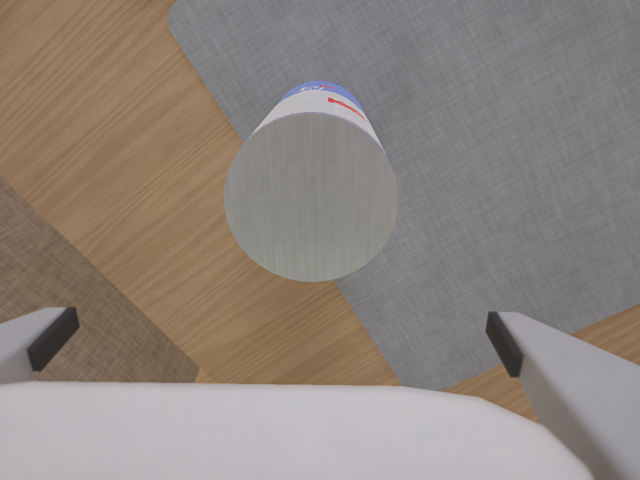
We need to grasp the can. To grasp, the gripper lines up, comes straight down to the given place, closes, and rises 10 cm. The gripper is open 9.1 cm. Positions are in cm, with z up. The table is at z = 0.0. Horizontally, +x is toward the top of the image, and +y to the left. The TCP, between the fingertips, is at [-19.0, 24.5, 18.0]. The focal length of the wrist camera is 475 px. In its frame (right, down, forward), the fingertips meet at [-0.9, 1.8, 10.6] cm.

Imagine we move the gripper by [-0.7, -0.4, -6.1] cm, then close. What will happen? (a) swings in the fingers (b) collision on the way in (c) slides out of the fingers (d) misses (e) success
c

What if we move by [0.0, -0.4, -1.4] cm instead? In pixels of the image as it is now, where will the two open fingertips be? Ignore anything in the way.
[121, 288] and [485, 292]

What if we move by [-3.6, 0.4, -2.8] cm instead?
[131, 368] and [427, 372]

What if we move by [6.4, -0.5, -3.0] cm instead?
[110, 7] and [505, 8]

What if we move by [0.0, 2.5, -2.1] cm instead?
[23, 273] and [366, 277]

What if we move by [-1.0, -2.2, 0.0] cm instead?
[179, 353] and [575, 358]

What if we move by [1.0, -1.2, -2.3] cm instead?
[158, 236] and [510, 239]

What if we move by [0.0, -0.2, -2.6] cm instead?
[132, 265] and [463, 268]

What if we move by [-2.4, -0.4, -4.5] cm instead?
[169, 307] and [445, 310]
